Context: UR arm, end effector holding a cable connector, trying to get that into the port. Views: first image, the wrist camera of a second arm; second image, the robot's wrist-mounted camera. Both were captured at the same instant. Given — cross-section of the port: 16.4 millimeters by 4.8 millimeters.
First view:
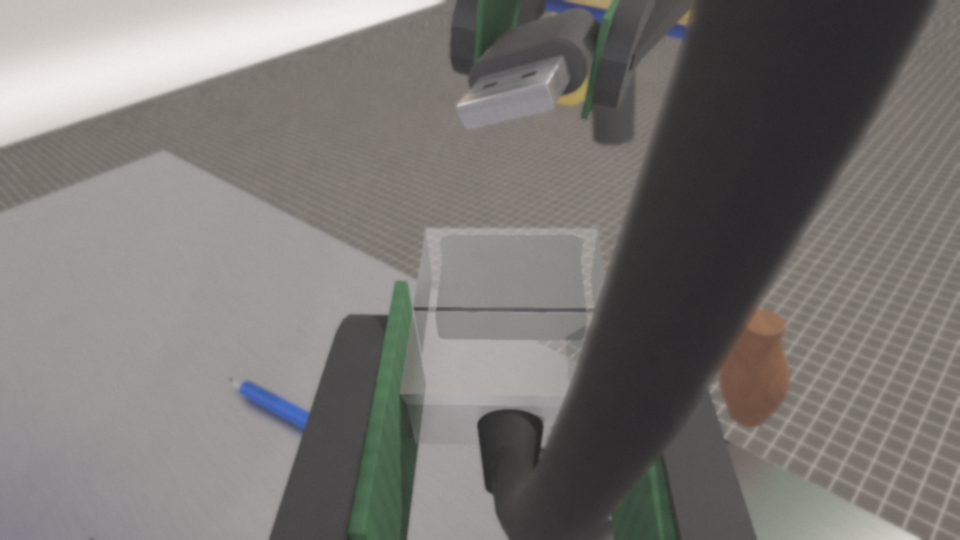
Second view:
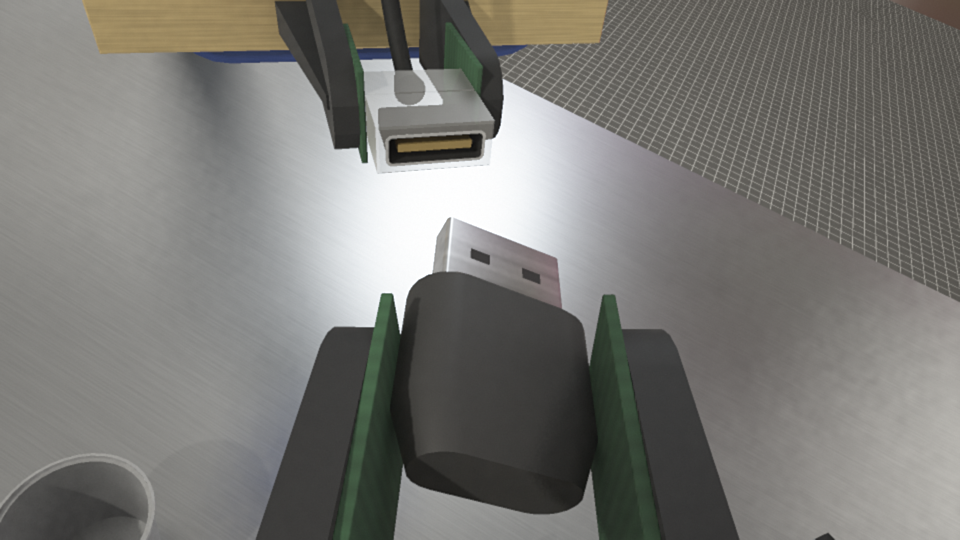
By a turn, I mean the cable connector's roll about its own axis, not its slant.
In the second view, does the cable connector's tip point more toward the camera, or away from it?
away

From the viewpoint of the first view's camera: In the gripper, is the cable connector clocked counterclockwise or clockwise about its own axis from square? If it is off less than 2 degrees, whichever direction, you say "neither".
counterclockwise

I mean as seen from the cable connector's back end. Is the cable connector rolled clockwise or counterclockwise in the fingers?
clockwise

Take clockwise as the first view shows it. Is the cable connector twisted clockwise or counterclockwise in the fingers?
counterclockwise

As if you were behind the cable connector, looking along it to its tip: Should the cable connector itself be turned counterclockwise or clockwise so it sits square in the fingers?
counterclockwise
